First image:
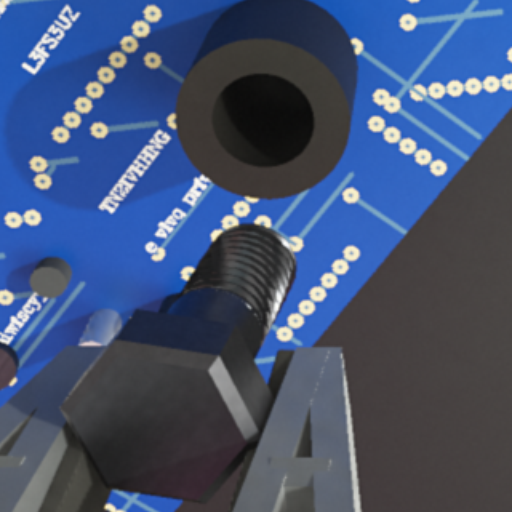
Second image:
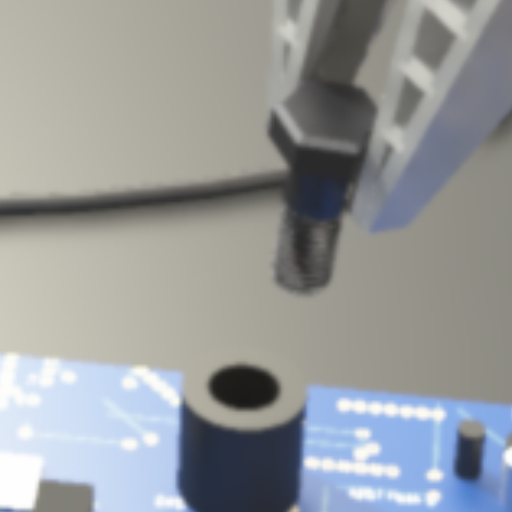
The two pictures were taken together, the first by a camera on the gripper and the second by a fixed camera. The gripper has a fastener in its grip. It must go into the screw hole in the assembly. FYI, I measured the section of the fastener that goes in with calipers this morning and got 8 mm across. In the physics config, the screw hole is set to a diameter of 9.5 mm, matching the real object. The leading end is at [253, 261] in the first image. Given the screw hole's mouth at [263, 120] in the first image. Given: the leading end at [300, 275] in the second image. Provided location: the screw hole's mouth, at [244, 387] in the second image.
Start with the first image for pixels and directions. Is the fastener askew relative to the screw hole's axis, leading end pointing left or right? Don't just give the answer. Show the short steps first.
Leading end at [253, 261]
20 mm back along its center line: [189, 374]
If it were straight, that would be at [224, 372]
The difference has a component of 33.5 px left
At about 13.63 px/mm, that's 33.5 / 13.63 = 2.5 mm
Its tail end leans asin(2.5 / 20) = 7° that way, so its leading end points right
Final answer: Right
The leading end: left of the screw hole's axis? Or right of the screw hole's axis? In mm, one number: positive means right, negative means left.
2.6
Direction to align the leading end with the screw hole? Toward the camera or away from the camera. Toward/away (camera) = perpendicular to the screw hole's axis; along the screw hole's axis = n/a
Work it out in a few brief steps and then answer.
The first image: leading end at [253, 261], screw hole at [263, 120]
The second image: leading end at [300, 275], screw hole at [244, 387]
Let g be the gap along the axis, d the offset away from the first image's camera, and s the offset to the right in the first image
s ≈ 2.6 mm
In the first image it looks 12.1 mm out along the axis: 0.35 g + 0.94 d - 0.02 s = 12.1
In the second image it looks 14.6 mm out along the axis: 0.77 g + 0.2 d + 0.6 s = 14.6
Solving: g = 15.0 mm, d = 7.3 mm
Final answer: Toward
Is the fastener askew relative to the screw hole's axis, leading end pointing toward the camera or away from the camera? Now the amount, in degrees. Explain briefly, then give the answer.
Leading end at [253, 261]
20 mm back along its center line: [189, 374]
If it were straight, that would be at [224, 372]
The difference has a component of 11.2 px away from the camera
At about 11.67 px/mm, that's 11.2 / 11.67 = 1.0 mm
Its tail end leans asin(1.0 / 20) = 3° that way, so its leading end points toward the camera
Final answer: Toward, 3 degrees
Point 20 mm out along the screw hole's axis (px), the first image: [238, 201]
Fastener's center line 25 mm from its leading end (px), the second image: [328, 127]
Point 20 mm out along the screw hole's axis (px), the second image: [251, 263]
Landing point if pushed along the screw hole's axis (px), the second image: [294, 367]
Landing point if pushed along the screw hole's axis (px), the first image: [270, 197]
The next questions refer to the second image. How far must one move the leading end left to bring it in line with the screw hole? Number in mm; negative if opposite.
6.2
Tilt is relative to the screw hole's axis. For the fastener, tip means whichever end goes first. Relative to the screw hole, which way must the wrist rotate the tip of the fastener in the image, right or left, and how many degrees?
Right, 5 degrees
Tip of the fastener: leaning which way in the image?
Left
